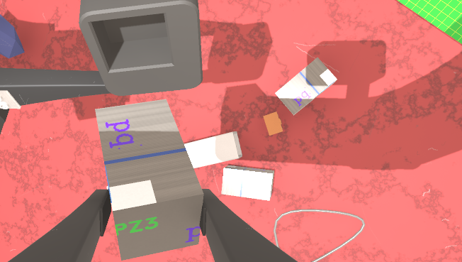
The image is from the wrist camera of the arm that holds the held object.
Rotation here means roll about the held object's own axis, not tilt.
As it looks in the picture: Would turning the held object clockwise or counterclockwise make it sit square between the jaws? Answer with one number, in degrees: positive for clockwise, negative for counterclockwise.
2

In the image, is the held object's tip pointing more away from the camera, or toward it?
away
